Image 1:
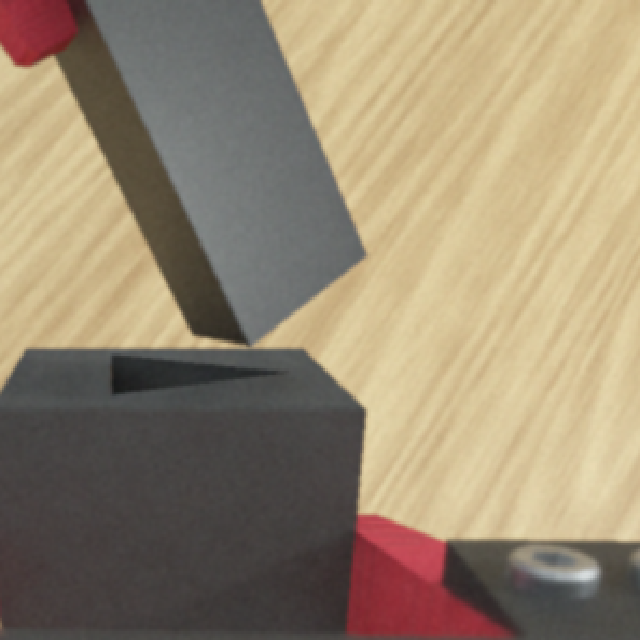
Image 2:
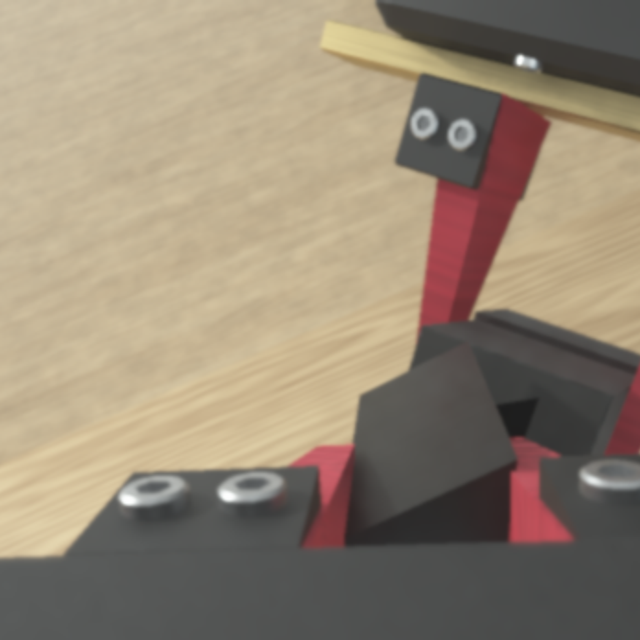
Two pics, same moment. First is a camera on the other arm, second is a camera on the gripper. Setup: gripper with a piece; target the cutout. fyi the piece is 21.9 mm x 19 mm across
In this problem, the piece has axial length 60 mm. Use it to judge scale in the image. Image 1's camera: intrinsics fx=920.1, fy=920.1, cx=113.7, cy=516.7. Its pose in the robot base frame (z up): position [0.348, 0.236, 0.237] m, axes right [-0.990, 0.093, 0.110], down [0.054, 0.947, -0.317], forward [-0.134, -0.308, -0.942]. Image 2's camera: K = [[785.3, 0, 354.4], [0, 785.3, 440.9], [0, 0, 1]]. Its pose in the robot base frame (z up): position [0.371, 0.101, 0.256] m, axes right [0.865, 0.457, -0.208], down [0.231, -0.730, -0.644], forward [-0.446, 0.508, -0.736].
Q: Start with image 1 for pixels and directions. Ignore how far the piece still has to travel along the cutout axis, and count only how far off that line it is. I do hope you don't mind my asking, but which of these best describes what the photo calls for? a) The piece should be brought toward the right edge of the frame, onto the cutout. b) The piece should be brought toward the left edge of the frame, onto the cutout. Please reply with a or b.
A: b
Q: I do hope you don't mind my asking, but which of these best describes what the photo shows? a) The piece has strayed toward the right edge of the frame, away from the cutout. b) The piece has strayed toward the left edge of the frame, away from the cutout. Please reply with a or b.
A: a
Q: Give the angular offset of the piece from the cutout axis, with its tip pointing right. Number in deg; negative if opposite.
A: +27
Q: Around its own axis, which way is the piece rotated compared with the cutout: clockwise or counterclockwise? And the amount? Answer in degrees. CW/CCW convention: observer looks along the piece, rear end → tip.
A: counterclockwise, 13°
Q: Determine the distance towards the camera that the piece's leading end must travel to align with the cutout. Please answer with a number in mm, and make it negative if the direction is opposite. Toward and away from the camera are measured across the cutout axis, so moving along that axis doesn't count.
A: -5.5
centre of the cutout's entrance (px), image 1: (170, 372)
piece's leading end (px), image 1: (268, 312)
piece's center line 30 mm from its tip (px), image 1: (142, 40)
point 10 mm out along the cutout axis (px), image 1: (171, 286)
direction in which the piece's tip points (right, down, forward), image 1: [0.47, 0.83, 0.30]
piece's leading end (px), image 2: (428, 398)
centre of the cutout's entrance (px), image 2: (482, 444)
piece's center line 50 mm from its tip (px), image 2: (444, 510)
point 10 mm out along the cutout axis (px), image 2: (463, 454)
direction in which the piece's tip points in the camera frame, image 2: [0.05, -0.33, 0.94]
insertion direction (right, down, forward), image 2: [0.49, -0.17, 0.86]
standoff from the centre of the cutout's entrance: 7.9 mm
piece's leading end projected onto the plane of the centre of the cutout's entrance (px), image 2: (445, 393)
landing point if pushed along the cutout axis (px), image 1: (264, 384)
